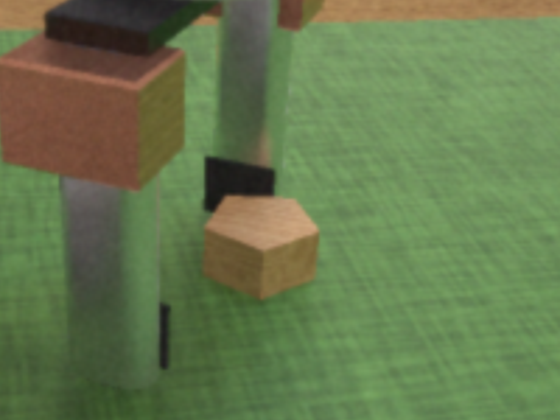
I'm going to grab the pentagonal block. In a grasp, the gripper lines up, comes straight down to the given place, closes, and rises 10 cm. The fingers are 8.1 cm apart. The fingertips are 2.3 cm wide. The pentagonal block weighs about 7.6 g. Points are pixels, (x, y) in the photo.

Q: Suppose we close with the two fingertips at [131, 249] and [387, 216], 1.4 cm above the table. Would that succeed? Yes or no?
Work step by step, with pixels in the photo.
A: Way in: clear.
The fingers overlap it by 0.3 cm from their tips.
Width at the pads: 3.1 cm
Once gripped, the pads press on it head-on.
Weight: about 7.6 g
Center of mass: [260, 244], 0.2 cm horizontally from the middle of where it's gripped
The pads can hold that.
Answer: Yes
